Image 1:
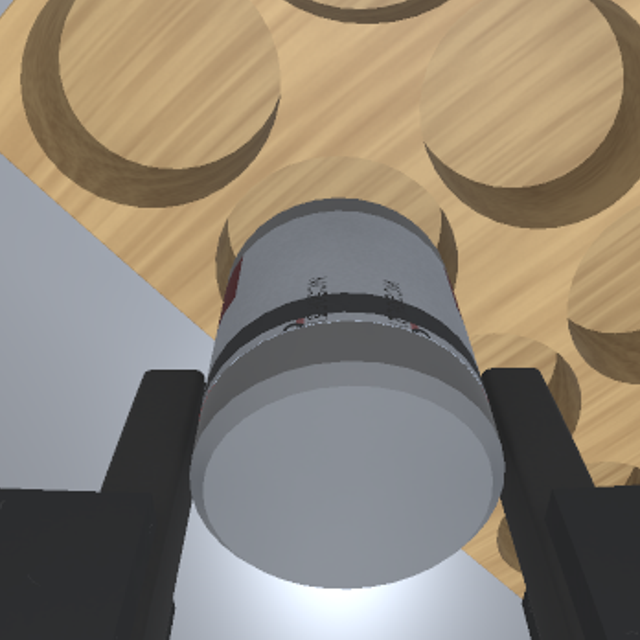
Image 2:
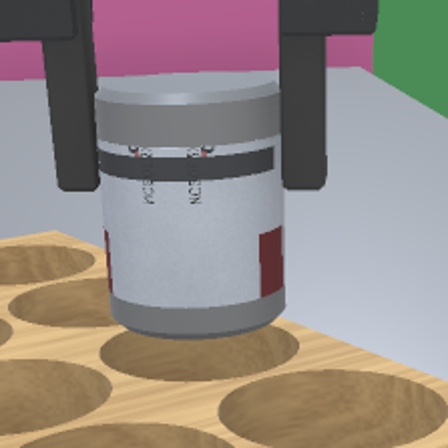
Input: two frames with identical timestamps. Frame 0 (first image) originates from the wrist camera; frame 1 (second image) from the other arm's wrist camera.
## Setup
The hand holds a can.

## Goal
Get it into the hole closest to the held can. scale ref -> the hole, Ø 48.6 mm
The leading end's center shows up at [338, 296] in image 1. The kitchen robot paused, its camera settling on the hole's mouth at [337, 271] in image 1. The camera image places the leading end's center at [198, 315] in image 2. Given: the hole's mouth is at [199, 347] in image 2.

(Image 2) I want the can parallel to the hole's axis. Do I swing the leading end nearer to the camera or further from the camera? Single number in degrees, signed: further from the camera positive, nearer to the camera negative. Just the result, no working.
0
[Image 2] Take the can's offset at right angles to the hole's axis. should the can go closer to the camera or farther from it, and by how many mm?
closer to the camera, 1.2 mm
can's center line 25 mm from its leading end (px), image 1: [342, 373]
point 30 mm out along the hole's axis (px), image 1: [341, 357]
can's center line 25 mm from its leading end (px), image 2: [193, 211]
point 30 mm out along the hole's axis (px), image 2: [193, 223]
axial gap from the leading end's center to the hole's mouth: 7.7 mm
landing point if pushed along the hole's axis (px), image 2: [200, 346]
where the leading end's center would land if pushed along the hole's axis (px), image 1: [337, 277]
